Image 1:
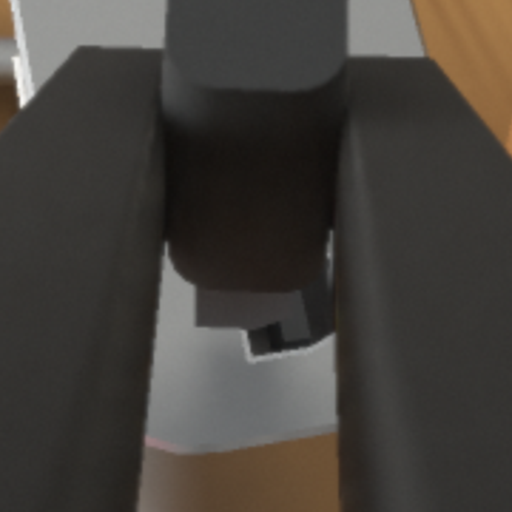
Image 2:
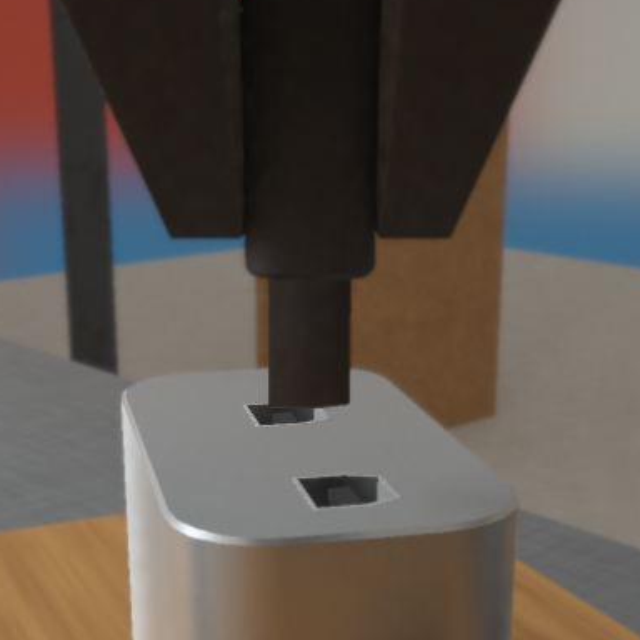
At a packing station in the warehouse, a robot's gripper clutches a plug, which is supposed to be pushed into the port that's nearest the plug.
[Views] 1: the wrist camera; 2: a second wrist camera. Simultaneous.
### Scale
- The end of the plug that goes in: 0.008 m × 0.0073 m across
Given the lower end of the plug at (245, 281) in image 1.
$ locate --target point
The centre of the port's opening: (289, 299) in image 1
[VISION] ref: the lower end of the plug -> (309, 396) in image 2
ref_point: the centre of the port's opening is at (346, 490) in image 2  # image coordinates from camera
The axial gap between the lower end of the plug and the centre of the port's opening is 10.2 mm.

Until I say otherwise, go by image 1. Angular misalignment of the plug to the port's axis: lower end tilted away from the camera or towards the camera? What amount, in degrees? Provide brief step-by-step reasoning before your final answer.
If it were straight, the plug would be seen about 24° from end-on
It's seen about 23° from end-on
Its top leans 24 - 23 = 1° towards the camera, so its lower end points away from the camera
Answer: Away, 1°
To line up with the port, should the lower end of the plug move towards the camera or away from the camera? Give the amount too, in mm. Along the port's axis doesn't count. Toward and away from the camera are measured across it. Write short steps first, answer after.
Image 1: lower end at (245, 281), port at (289, 299)
Image 2: lower end at (309, 396), port at (346, 490)
Let g be the gap along the axis, d the offset away from image 1's camera, and s the offset to the right in image 1
s ≈ -3.6 mm
In image 1 it looks 1.1 mm out along the axis: 0.4 g + 0.92 d + 0.02 s = 1.1
In image 2 it looks 8.6 mm out along the axis: 0.94 g + 0.33 d = 8.6
Solving: g = 10.3 mm, d = -3.2 mm
Answer: Away, 3.2 mm
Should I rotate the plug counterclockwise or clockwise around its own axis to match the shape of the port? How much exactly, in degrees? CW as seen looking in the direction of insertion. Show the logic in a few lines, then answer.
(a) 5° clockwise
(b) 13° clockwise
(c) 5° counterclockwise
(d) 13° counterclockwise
Across its lower end, its midline runs from (197, 279) to (293, 283)
Matched to the port, that would run from (198, 289) to (292, 273)
So it's rolled about 13° clockwise
Answer: d
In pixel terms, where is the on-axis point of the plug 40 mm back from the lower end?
(256, 24)
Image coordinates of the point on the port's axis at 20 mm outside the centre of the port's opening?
(298, 190)
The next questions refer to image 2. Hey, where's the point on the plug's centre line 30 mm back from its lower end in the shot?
(310, 56)
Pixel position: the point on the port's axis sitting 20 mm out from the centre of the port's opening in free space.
(348, 285)
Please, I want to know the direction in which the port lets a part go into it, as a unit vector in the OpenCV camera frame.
[0.00, 0.95, 0.32]
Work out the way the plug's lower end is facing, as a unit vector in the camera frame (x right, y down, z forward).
[0.00, 0.94, 0.34]
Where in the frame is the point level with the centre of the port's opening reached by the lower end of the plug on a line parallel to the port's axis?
(309, 501)
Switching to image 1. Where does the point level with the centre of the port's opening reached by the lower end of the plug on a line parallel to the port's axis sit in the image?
(243, 333)
